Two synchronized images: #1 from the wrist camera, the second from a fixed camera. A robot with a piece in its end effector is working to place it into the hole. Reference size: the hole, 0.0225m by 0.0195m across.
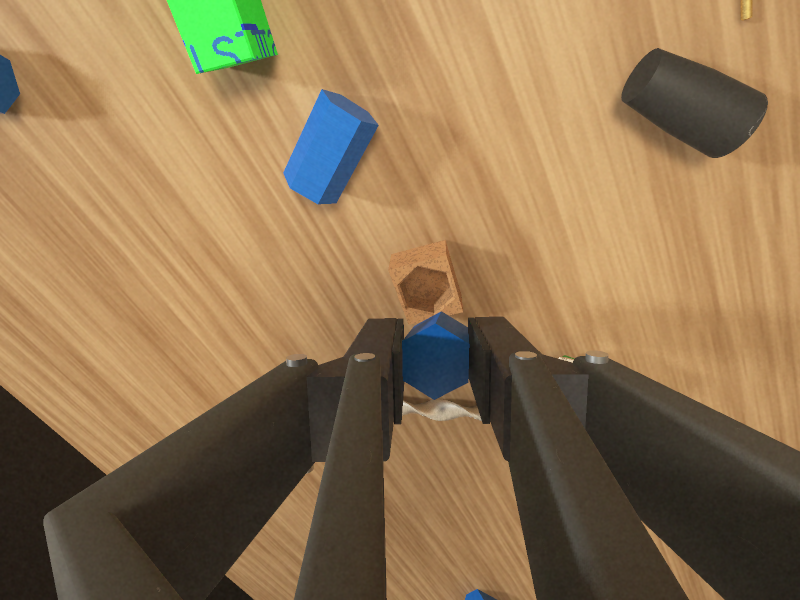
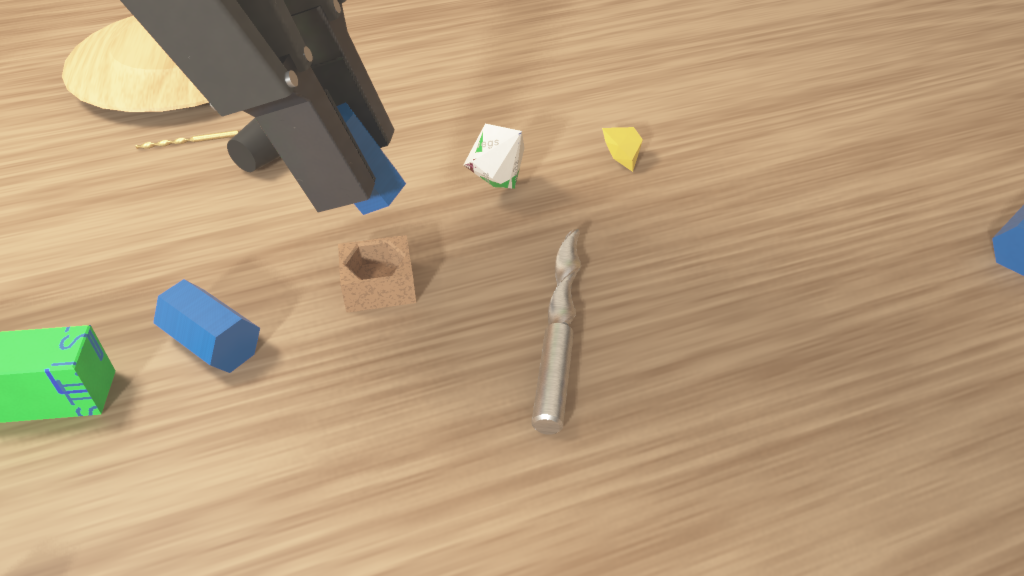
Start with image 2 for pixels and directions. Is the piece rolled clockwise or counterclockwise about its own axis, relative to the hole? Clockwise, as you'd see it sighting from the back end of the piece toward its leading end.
clockwise

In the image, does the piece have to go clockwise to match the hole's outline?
No.
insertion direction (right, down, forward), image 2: [0.01, 0.72, 0.70]
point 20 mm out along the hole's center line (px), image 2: [367, 219]
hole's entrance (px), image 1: [426, 291]
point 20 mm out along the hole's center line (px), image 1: [425, 318]
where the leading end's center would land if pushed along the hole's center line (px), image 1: [439, 301]
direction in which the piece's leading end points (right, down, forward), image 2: [0.45, 0.62, 0.65]
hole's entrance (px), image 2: [374, 259]
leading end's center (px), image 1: [440, 342]

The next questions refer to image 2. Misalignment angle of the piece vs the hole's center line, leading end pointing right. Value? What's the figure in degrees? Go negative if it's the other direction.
26
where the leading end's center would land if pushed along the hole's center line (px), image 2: [389, 250]

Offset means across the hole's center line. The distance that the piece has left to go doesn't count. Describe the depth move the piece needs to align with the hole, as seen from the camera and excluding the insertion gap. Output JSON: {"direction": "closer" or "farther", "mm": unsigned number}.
{"direction": "closer", "mm": 3.8}

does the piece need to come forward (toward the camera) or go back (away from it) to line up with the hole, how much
forward, 3.8 mm
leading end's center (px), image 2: [380, 192]
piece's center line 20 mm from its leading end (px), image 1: [437, 353]

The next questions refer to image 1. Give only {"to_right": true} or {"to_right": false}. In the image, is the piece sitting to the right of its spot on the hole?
{"to_right": true}
